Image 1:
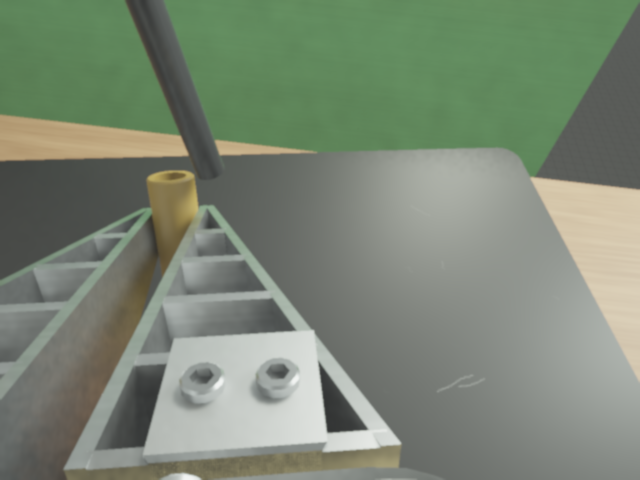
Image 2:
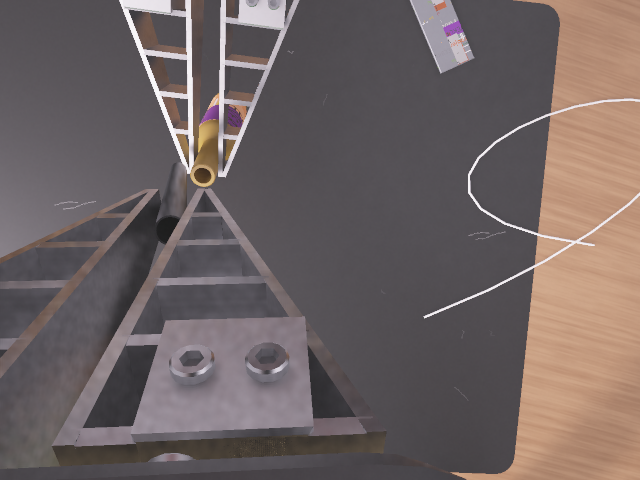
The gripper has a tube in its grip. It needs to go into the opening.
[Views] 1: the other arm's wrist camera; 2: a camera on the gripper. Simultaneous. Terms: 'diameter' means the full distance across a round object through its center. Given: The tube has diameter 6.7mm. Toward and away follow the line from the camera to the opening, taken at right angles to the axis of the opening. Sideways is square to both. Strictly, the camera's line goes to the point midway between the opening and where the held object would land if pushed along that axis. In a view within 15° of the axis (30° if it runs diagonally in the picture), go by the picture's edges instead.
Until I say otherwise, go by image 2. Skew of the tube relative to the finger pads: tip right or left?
Left

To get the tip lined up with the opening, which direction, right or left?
Right

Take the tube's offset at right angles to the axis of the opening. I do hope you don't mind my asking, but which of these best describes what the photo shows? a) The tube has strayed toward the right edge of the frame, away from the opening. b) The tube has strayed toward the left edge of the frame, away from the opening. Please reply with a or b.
b

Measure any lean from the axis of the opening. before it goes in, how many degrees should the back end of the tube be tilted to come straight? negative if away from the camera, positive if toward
-21°

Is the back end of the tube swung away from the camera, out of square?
No

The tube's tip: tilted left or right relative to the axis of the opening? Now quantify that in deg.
3 degrees left

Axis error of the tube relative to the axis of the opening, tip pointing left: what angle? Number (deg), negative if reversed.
3

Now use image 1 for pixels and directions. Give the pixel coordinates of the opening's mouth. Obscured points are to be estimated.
[170, 176]

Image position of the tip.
[210, 171]

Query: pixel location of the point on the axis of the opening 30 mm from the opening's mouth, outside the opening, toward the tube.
[150, 39]

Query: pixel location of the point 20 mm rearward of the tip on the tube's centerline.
[180, 92]

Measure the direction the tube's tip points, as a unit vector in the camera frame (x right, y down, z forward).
[0.17, 0.72, 0.67]

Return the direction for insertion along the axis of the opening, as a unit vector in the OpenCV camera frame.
[0.02, 0.92, 0.40]

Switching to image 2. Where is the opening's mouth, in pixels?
[202, 175]

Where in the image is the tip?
[178, 170]

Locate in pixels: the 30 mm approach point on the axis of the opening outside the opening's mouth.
[189, 208]

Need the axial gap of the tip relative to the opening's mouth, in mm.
1.3

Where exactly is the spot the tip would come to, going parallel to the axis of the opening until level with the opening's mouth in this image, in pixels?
[179, 168]

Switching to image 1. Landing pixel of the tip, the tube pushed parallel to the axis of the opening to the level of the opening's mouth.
[211, 177]
